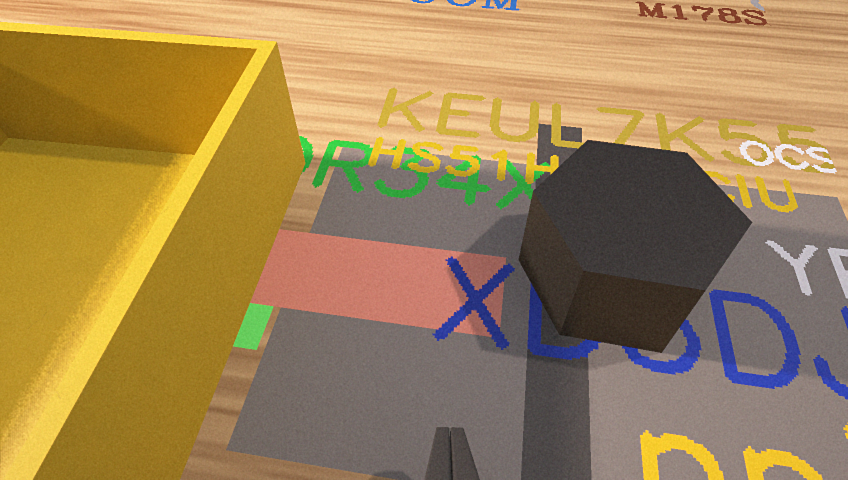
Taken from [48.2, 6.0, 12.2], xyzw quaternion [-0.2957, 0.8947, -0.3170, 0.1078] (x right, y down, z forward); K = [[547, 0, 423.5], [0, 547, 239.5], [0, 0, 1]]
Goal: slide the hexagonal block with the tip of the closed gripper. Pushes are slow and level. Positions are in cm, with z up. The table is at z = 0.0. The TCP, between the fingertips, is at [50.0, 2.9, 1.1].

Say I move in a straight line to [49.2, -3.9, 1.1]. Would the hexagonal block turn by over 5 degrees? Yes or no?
No
